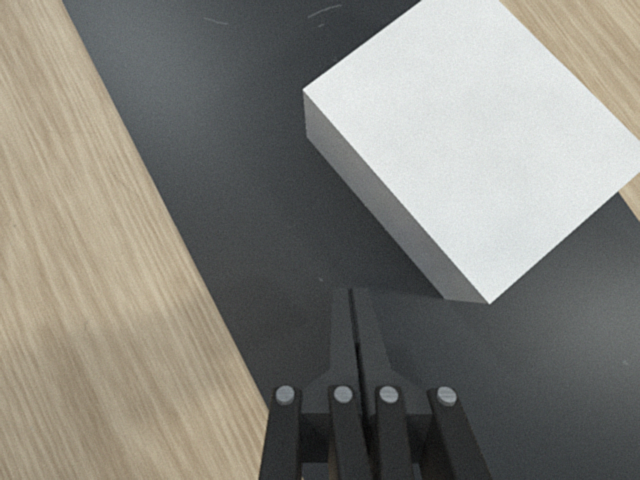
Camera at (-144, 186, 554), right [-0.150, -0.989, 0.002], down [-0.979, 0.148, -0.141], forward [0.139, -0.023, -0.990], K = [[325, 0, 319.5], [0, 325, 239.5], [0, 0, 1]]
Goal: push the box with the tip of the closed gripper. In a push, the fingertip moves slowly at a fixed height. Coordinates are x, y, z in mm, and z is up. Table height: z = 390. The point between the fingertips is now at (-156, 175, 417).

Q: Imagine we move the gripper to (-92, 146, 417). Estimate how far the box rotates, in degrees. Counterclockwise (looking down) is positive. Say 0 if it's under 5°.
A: -18
